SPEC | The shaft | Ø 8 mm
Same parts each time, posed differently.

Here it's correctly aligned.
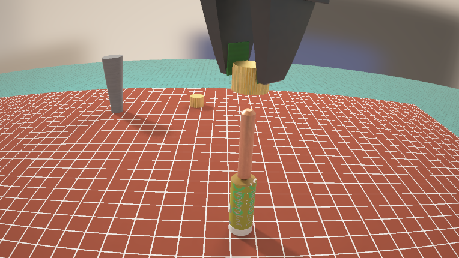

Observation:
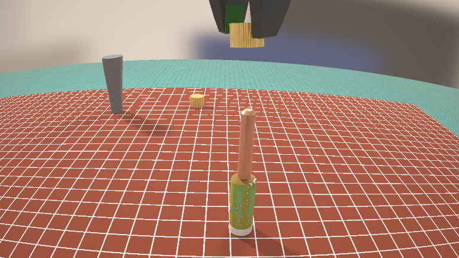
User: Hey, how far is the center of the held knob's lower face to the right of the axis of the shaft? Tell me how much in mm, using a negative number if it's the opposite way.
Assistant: -3

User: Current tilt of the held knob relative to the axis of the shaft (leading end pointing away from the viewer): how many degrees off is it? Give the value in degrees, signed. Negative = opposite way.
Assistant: -4.0

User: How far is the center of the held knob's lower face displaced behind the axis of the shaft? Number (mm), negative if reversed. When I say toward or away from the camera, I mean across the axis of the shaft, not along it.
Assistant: 23

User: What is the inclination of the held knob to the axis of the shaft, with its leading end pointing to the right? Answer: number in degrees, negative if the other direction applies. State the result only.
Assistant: 4.9

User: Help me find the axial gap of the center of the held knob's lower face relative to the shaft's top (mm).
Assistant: 31 mm
